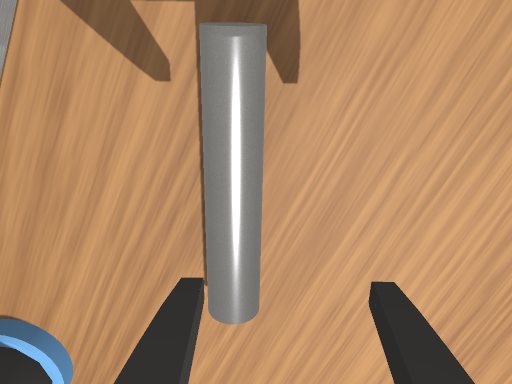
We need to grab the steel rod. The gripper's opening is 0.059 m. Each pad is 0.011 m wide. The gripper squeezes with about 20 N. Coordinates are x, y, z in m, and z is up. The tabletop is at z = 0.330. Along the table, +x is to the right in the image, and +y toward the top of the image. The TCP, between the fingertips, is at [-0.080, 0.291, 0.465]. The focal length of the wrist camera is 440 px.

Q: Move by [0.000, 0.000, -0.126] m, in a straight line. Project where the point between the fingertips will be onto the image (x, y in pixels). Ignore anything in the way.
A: [277, 165]

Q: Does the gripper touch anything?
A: Yes.

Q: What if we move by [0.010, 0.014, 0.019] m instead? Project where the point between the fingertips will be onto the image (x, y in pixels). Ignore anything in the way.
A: [324, 290]

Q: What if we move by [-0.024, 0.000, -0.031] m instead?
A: [227, 244]
